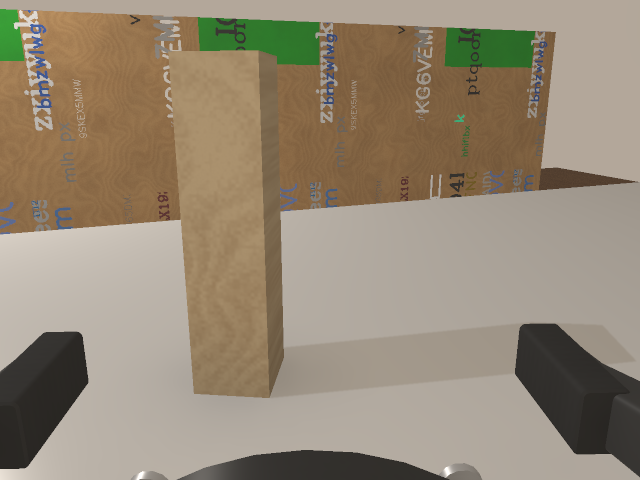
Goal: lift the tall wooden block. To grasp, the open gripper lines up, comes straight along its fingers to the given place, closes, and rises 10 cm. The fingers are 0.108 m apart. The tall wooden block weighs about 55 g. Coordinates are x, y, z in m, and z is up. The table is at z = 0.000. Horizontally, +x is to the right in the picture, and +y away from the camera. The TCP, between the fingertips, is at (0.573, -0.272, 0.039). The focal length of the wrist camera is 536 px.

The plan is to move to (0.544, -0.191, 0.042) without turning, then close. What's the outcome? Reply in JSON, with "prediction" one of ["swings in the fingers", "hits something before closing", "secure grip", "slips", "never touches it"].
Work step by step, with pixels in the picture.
Open fingertips: (98, 252) and (373, 249)
Their height above the table: 0.042 m
Way in: clear.
The fingers overlap it by 0.039 m from their tips.
Width at the pads: 0.028 m
Once gripped, the pads press on it head-on.
Weight: about 55 g
Center of mass: (234, 227)
The pads can hold that.
Answer: {"prediction": "secure grip"}
